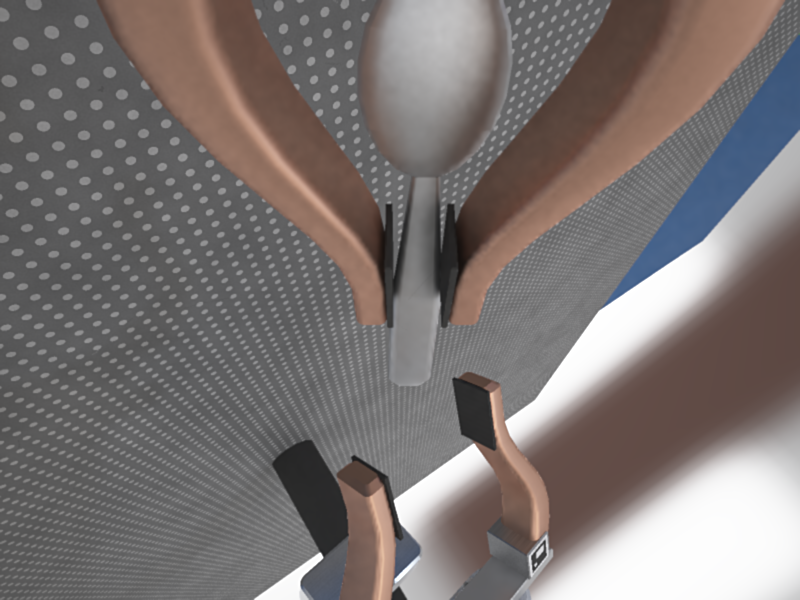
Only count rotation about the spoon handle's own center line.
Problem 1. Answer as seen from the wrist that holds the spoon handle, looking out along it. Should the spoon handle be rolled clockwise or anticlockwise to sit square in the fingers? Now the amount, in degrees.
2.6° clockwise
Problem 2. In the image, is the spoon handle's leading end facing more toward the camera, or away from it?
away
